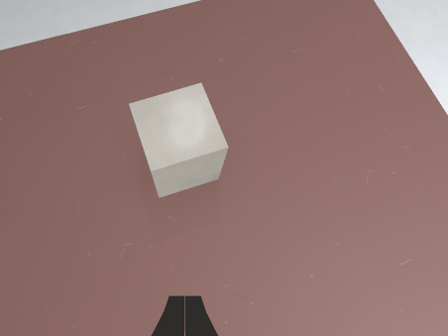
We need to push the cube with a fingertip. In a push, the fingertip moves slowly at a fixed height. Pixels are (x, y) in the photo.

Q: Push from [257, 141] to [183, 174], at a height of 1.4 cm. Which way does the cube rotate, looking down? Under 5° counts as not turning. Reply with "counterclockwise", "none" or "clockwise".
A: clockwise
